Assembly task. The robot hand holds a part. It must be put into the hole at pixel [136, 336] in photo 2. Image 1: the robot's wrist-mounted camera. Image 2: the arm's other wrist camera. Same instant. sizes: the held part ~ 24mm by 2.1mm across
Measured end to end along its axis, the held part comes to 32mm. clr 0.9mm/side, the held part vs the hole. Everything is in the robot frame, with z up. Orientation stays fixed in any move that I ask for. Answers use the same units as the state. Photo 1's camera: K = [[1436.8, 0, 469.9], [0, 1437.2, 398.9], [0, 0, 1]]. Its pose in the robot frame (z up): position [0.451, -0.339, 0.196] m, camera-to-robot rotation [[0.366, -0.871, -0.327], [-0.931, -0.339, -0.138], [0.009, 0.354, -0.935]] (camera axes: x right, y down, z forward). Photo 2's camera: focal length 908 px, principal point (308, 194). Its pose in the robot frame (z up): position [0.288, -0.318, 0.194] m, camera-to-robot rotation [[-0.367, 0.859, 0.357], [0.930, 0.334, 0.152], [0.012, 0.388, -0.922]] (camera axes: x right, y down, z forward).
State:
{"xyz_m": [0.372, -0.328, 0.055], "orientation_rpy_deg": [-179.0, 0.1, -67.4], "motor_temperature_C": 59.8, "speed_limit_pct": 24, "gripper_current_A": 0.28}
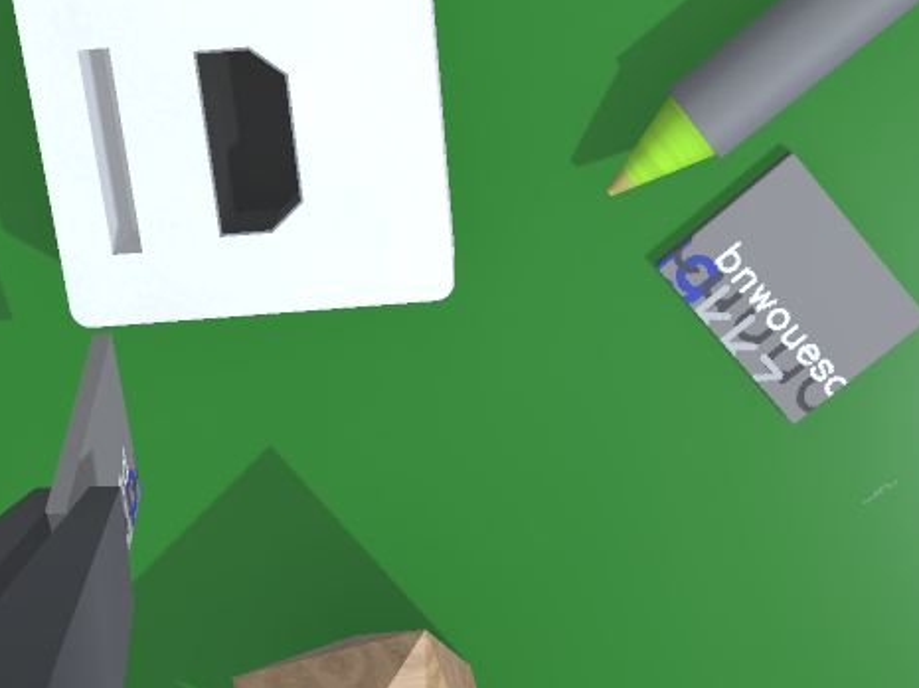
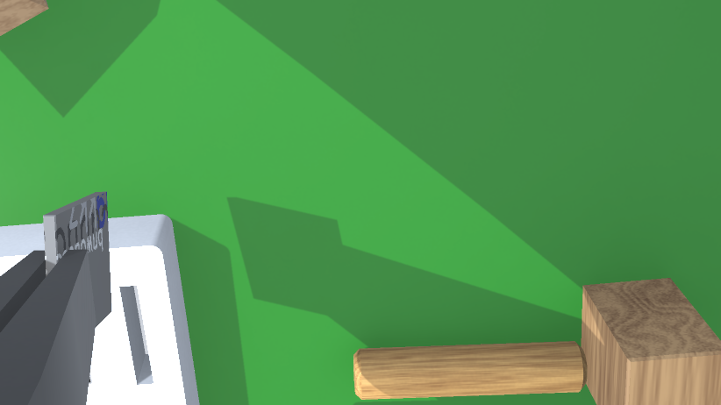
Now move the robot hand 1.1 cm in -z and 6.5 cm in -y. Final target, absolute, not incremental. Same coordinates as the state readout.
[0.372, -0.393, 0.044]
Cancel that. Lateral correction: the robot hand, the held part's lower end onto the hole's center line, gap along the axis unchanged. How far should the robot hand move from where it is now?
[0.026, 0.012, 0.000]
